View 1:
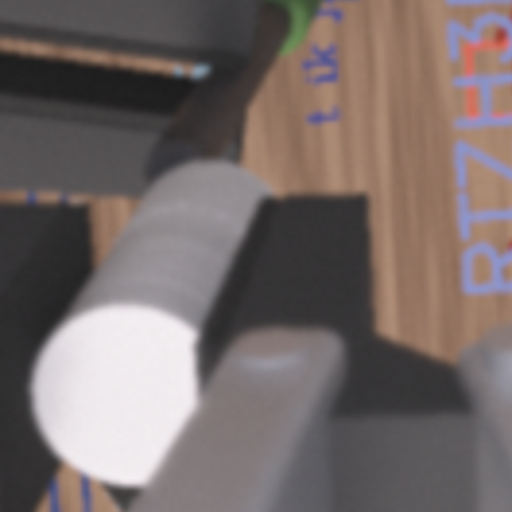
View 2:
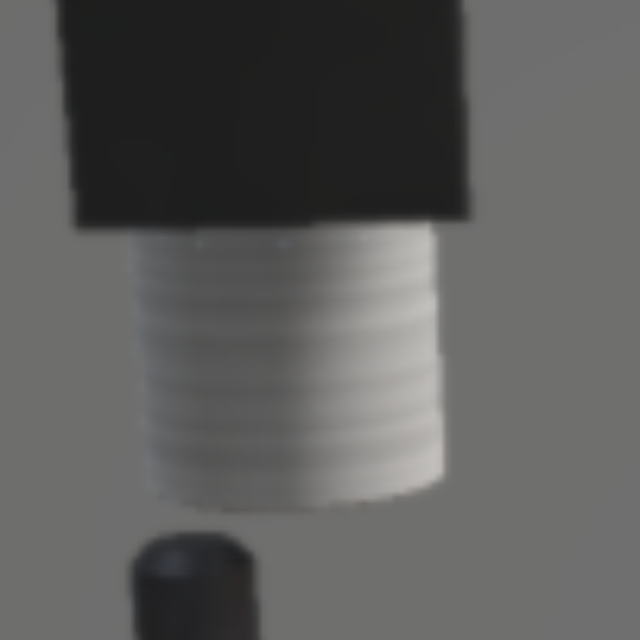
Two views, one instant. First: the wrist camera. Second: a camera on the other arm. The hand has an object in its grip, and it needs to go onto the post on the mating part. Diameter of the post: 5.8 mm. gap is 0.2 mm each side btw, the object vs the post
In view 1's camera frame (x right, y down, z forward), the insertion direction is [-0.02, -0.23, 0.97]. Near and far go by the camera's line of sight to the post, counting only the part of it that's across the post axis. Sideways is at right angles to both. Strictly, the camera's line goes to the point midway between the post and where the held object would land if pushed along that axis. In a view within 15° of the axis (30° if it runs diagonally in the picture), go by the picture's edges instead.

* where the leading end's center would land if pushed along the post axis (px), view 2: (301, 518)
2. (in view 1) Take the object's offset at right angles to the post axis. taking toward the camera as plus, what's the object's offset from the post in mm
-2.5 mm
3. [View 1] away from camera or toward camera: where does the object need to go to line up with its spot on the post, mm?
toward camera, 2.5 mm
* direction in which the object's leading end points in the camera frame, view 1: [-0.02, -0.23, 0.97]
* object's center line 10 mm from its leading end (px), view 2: (284, 273)
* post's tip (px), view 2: (190, 541)
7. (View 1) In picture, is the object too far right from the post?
Yes
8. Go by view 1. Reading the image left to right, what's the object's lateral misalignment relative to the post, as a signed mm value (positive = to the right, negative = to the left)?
+5.7 mm
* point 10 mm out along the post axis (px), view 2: (173, 328)
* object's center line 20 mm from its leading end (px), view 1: (168, 321)
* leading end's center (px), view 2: (298, 482)
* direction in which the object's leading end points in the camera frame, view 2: [0.01, 0.96, 0.29]
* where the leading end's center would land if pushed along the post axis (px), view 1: (216, 227)
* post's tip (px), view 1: (173, 174)
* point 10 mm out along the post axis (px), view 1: (150, 211)
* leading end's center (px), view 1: (213, 234)
